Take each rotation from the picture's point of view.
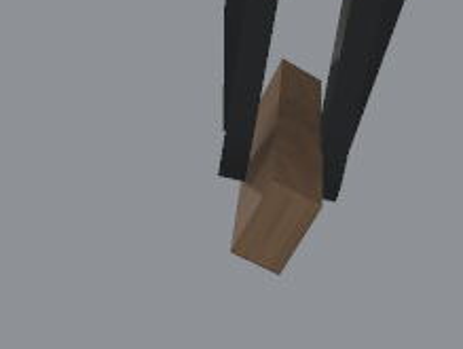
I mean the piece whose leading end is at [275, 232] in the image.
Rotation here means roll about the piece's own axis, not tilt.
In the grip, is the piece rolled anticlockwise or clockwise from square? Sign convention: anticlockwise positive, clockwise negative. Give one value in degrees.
-16
